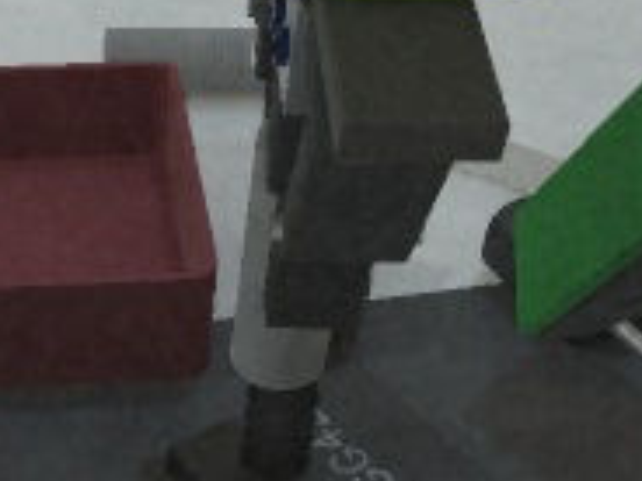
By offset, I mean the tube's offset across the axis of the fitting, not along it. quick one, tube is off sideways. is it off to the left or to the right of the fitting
to the left

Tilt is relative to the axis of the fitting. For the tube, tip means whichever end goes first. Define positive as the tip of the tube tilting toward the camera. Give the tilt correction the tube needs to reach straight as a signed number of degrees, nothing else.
4.8

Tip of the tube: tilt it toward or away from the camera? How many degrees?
Toward, 4.8°

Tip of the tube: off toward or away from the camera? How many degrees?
Away, 4.8°
